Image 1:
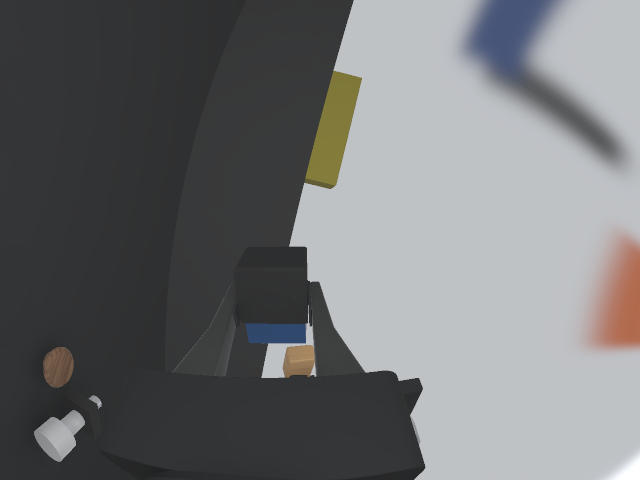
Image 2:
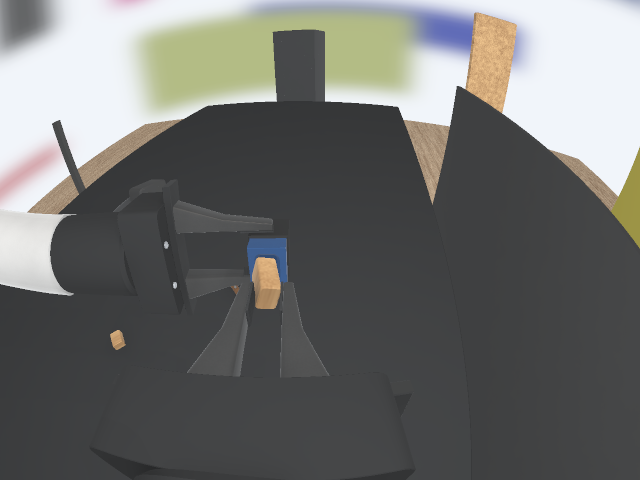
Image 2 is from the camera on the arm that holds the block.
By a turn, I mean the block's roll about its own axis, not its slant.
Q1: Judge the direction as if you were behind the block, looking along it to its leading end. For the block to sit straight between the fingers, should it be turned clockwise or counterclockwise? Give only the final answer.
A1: Counterclockwise
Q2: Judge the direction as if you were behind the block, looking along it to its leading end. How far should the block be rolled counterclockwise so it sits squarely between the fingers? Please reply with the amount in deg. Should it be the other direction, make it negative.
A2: 17
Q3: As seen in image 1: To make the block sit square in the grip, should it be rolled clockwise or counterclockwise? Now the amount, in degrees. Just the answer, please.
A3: 17° clockwise
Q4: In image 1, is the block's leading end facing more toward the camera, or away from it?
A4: Toward
